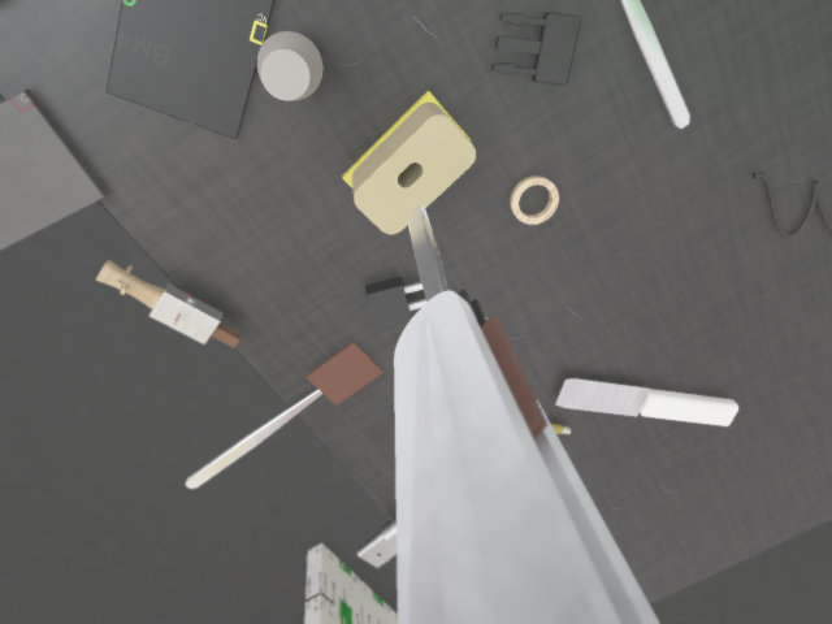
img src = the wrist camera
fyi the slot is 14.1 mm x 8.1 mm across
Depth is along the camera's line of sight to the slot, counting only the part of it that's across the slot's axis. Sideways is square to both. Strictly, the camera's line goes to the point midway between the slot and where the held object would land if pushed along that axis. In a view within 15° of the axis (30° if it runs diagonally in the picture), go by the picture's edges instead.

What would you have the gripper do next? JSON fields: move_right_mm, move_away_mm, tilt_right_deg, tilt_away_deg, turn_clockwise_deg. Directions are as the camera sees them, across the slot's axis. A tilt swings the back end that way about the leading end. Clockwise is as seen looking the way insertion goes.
{"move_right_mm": 4.0, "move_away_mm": -1.4, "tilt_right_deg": 2, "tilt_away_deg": 3, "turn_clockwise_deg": 12}

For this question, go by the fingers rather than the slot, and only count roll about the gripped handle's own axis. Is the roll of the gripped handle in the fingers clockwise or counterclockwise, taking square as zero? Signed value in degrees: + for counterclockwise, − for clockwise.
6.5

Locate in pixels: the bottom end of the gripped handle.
(415, 213)

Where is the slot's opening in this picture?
(410, 175)

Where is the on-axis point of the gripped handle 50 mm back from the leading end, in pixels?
(427, 256)

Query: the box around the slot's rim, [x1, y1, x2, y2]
[397, 162, 423, 187]

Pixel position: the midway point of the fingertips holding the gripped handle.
(441, 324)

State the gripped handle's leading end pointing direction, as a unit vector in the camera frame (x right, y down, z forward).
[-0.08, -0.44, 0.89]

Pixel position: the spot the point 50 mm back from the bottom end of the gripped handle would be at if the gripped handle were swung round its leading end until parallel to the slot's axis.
(433, 260)

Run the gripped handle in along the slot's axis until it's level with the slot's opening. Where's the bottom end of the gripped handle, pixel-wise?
(403, 181)
